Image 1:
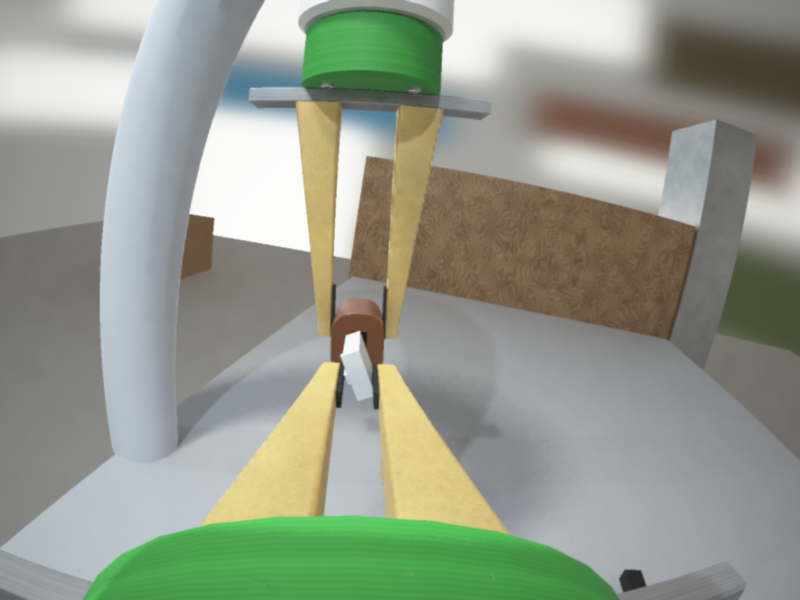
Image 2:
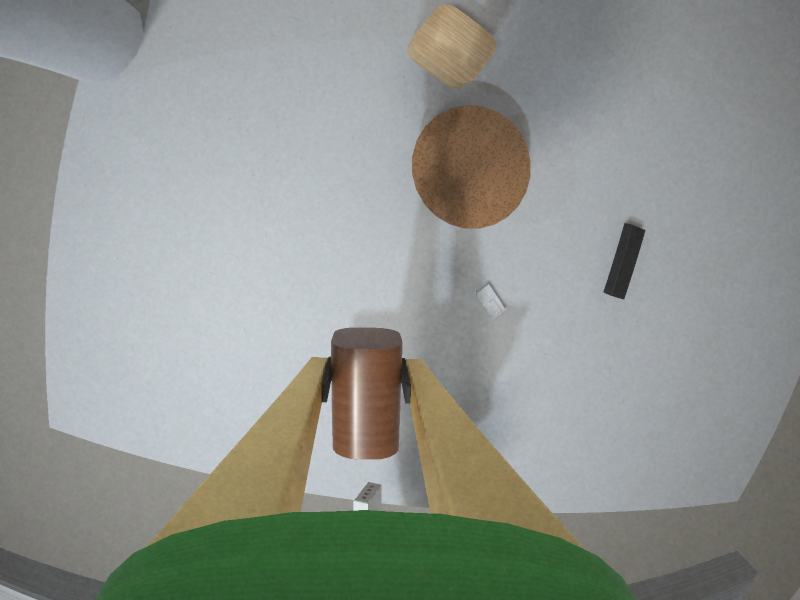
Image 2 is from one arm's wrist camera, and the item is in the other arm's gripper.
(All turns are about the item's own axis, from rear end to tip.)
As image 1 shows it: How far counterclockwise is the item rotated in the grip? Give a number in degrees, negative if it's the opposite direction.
21
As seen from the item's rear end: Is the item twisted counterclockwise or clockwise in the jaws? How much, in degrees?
21° counterclockwise
